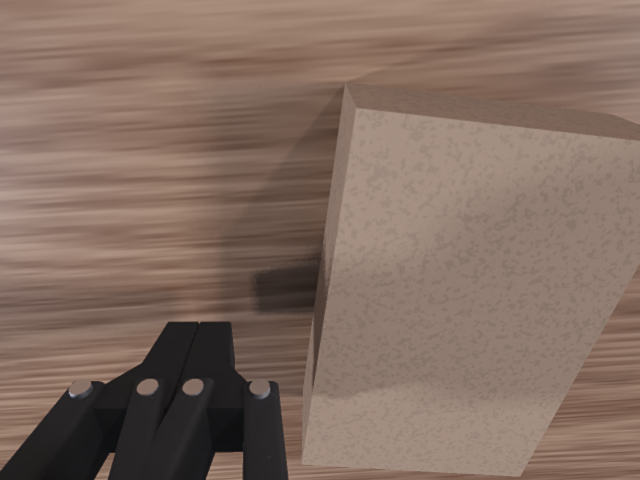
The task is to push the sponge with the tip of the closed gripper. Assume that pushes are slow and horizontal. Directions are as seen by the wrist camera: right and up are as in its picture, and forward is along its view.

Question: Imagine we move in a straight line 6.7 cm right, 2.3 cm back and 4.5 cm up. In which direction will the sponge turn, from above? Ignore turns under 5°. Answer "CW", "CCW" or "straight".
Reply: CW

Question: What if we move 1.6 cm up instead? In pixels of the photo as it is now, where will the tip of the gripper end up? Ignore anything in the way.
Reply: (202, 288)
